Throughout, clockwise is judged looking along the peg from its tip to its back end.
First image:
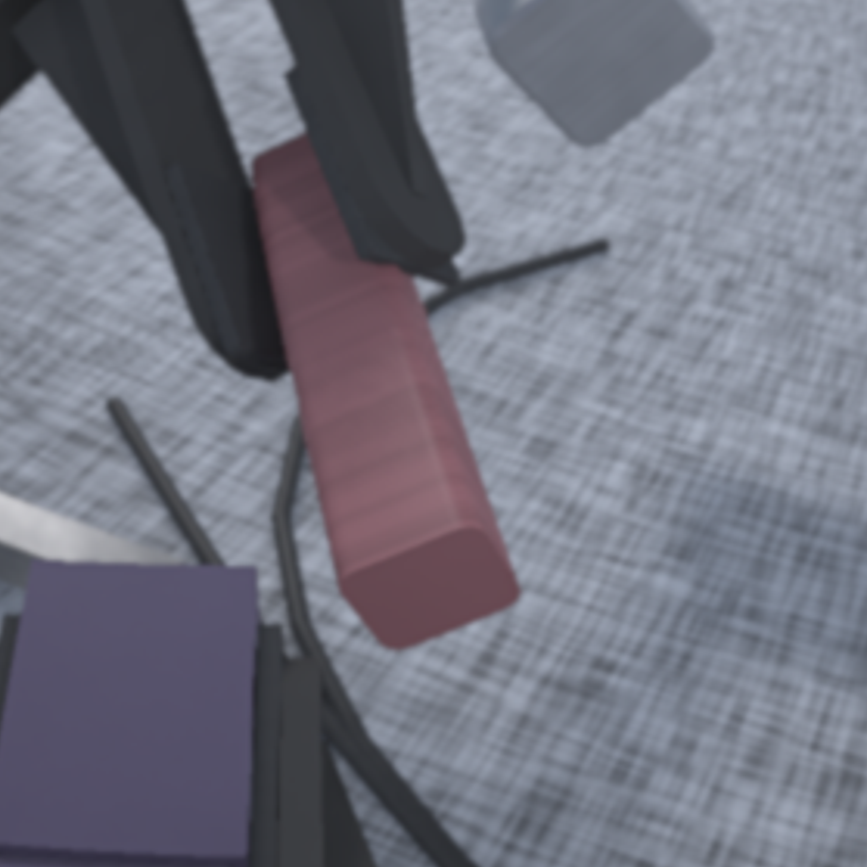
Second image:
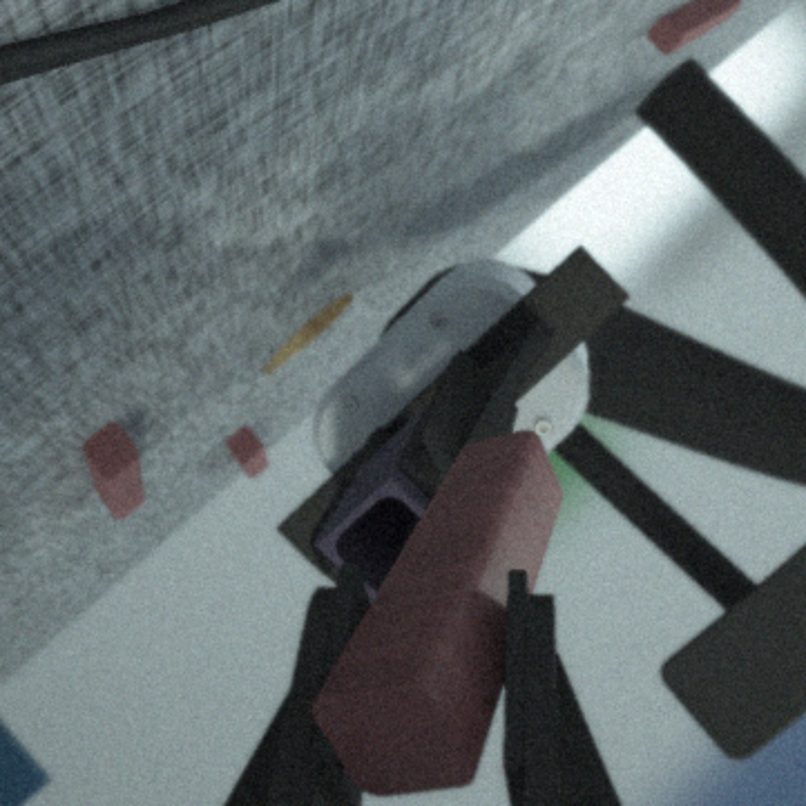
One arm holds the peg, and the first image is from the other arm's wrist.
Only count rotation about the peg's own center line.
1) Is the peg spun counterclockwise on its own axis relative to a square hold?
No
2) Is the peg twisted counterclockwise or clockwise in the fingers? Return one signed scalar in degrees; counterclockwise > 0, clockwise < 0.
-21
